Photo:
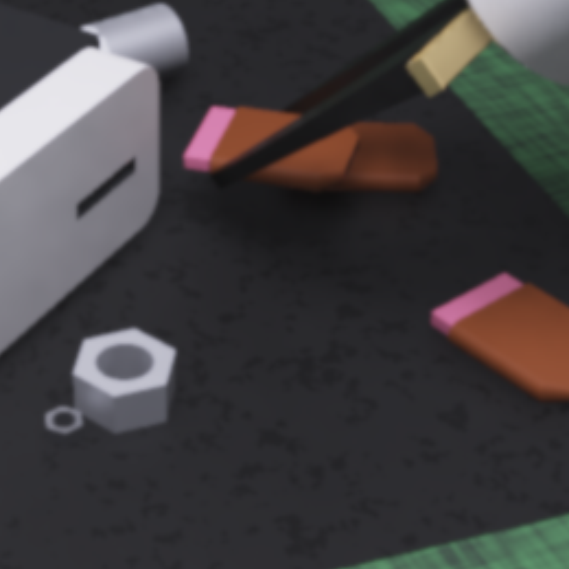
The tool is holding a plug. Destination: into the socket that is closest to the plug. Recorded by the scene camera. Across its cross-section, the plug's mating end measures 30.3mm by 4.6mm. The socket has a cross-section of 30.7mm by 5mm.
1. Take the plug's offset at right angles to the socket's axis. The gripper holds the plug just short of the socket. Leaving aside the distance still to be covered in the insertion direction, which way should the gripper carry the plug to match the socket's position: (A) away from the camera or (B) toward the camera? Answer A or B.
B

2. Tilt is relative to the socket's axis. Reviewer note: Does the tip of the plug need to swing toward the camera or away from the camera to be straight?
The tip needs to swing 11° away from the camera.

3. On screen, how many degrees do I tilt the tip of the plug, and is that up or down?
10°, up

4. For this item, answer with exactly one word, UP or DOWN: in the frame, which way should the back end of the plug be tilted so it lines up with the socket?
DOWN

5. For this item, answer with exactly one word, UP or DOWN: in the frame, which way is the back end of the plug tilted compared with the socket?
UP

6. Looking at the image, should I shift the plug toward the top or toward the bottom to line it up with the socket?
Shift it toward the bottom of the image.
